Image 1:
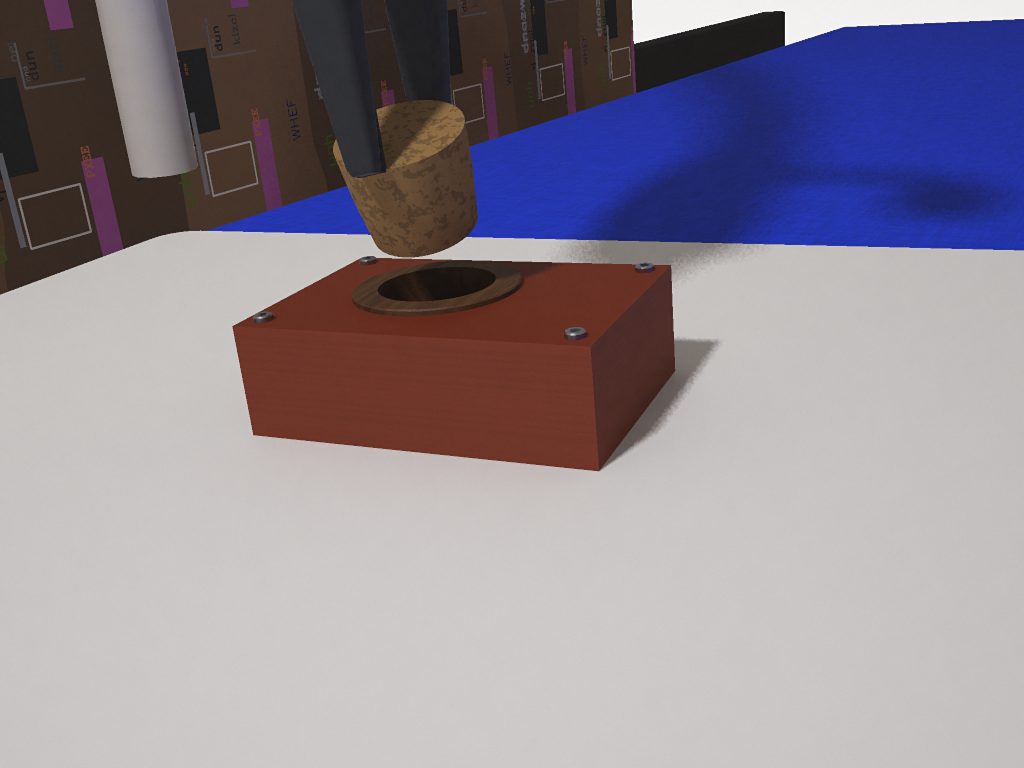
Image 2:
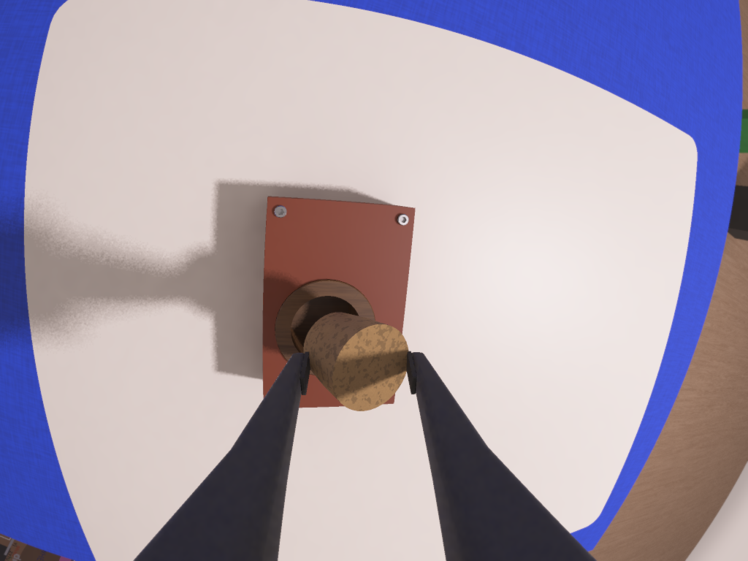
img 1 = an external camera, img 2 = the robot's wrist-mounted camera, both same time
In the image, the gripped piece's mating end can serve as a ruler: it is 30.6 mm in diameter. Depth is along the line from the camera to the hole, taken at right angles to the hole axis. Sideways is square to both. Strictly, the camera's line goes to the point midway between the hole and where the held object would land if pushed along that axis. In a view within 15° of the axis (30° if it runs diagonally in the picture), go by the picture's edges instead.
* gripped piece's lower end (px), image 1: (425, 225)
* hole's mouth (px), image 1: (436, 283)
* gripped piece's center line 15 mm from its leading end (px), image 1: (410, 175)
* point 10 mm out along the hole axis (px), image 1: (432, 245)
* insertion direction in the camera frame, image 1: [0.09, 0.93, 0.36]
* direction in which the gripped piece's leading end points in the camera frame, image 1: [0.19, 0.74, 0.65]
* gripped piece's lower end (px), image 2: (334, 345)
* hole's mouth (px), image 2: (326, 330)
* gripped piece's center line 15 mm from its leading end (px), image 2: (354, 358)
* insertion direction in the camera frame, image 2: [-0.26, -0.21, 0.94]
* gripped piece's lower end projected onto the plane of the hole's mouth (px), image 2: (328, 332)
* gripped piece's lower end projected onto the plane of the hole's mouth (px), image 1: (432, 284)

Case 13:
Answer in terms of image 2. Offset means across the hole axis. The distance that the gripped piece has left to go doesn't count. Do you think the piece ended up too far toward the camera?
No

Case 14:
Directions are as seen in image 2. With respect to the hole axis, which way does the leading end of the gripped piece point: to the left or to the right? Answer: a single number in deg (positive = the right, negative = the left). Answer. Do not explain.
-19.0

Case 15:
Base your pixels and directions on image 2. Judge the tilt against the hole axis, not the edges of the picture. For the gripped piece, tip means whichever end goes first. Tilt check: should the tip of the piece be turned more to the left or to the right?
right

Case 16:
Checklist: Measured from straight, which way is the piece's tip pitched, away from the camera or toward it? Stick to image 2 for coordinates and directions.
The tip is pitched 7.6° toward the camera.

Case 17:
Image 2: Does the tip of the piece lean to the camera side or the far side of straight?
It leans to the camera side, by 7.6°.

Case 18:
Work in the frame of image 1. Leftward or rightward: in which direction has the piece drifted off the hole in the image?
Leftward
